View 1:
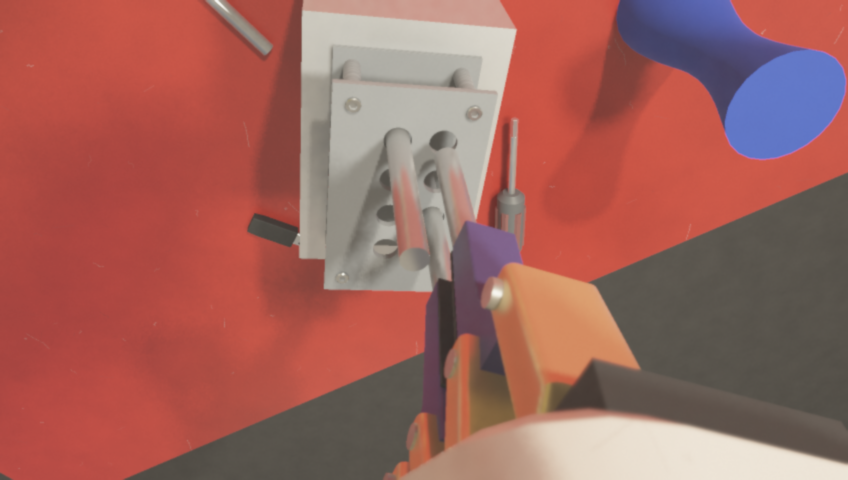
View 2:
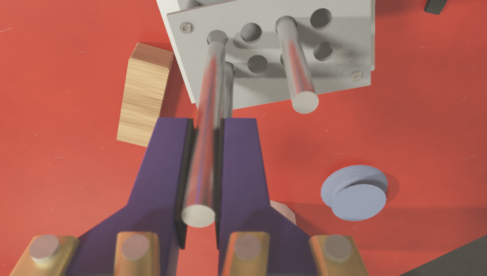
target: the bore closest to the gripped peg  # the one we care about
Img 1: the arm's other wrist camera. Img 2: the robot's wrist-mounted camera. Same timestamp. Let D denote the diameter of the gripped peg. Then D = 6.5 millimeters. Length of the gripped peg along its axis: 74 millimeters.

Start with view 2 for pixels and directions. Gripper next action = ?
It's lined up and straight, so push it straight in.
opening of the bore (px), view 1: [443, 143]
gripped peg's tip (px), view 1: [446, 158]
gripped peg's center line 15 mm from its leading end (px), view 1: [454, 190]
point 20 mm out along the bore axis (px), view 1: [453, 183]
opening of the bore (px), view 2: [217, 40]
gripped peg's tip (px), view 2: [216, 50]
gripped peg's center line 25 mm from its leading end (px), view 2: [212, 87]
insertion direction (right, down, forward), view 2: [-0.01, -0.61, 0.79]
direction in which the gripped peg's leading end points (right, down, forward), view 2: [-0.01, -0.62, 0.79]
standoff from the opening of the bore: 8.2 mm
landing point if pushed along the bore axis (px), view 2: [217, 40]
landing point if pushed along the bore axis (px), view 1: [442, 143]
